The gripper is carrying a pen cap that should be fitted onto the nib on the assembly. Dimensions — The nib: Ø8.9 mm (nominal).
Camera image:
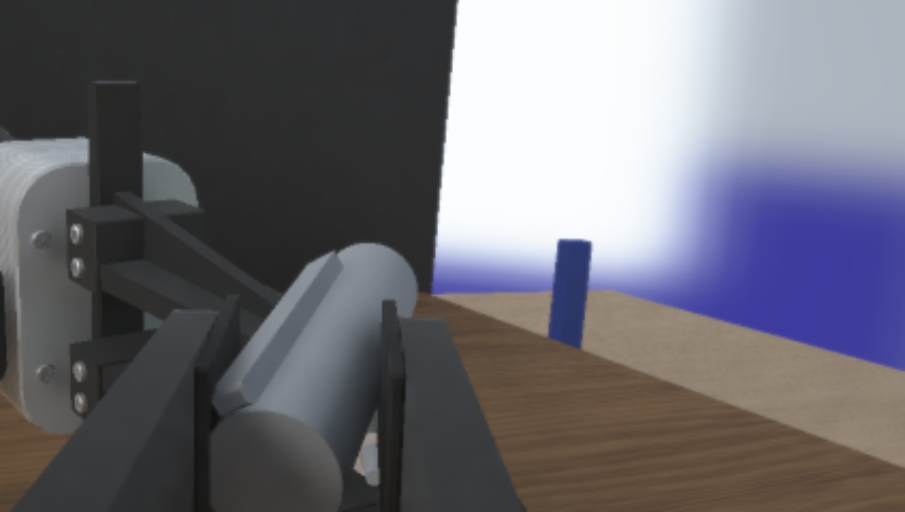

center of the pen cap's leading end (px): [370, 288]
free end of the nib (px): [374, 477]
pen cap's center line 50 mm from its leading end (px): [276, 466]
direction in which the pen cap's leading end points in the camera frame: [0.20, -0.26, 0.94]
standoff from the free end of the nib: 12 mm
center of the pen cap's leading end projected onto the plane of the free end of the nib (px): [369, 267]
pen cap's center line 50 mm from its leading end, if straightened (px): [378, 435]
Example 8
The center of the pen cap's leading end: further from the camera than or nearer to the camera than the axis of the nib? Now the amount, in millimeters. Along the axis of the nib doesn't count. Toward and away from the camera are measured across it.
nearer, 35 mm
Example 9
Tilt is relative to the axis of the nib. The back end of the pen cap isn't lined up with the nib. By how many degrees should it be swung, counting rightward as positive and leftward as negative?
+11°
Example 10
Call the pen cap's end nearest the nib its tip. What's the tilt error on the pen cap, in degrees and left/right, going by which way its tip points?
11° right
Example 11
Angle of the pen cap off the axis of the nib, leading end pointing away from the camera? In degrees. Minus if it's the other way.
-4
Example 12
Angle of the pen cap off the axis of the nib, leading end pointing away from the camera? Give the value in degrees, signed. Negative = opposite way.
-4
